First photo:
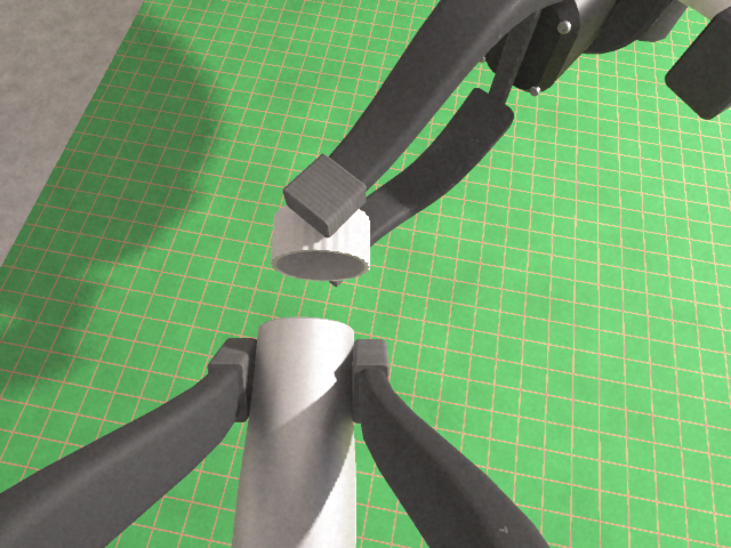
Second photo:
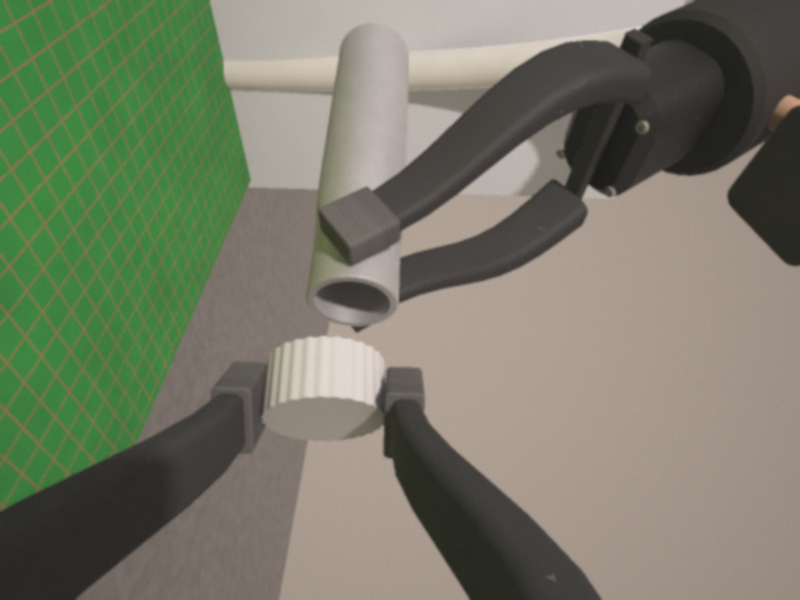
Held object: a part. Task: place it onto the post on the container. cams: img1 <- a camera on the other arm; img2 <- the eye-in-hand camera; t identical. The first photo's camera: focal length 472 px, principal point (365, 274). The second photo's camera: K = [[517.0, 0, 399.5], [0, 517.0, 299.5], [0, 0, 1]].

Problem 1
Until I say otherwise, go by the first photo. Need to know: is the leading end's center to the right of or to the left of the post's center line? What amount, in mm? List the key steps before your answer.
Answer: Leading end at (320, 267), post at (306, 329)
Gap along the axis ≈ 24.2 mm
Pushed straight on, it lands at (317, 334)
Its miss has a component of 11.0 px to the right
Scale that way ≈ 3.09 px/mm
Offset = 11.0 / 3.09 = 3.6 mm
=> 3.6 mm right

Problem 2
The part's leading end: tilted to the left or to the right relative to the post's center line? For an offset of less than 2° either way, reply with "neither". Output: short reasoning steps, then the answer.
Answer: Leading end at (320, 267)
10 mm back along its center line: (321, 240)
If it were straight, that would be at (321, 241)
The difference has a component of 0.3 px to the left
At about 2.81 px/mm, that's 0.3 / 2.81 = 0.1 mm
Its tail end leans asin(0.1 / 10) = 1° that way, so its leading end points to the right
=> neither

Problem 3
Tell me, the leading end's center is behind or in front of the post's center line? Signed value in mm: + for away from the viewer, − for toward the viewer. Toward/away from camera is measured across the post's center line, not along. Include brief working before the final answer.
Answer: The first photo: leading end at (320, 267), post at (306, 329)
The second photo: leading end at (326, 364), post at (352, 303)
Let g be the gap along the axis, d the offset away from the first photo's camera, and s the offset to the right in the first photo
s ≈ 3.6 mm
In the first photo it looks 22.0 mm out along the axis: 0.97 g - 0.26 d = 22.0
In the second photo it looks -5.9 mm across the axis (right is positive): -0.98 d - 0.21 s = -5.9
Solving: g = 24.1 mm, d = 5.2 mm
=> 5.2

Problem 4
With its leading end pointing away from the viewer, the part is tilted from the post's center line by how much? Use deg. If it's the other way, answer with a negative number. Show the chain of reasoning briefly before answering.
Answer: Leading end at (320, 267)
10 mm back along its center line: (321, 240)
If it were straight, that would be at (321, 241)
The difference has a component of 0.8 px toward the viewer
At about 1.21 px/mm, that's 0.8 / 1.21 = 0.7 mm
Its tail end leans asin(0.7 / 10) = 4° that way, so its leading end points away from the viewer
=> 4
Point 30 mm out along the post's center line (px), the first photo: (311, 245)
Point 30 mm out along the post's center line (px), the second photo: (344, 387)
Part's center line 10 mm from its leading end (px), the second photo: (325, 396)
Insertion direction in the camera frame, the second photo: [0.02, -0.83, 0.56]
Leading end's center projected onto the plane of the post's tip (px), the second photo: (334, 297)

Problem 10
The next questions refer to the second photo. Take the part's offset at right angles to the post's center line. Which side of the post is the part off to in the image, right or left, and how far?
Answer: Left, 6.0 mm

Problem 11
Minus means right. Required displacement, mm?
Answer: -6.0 mm
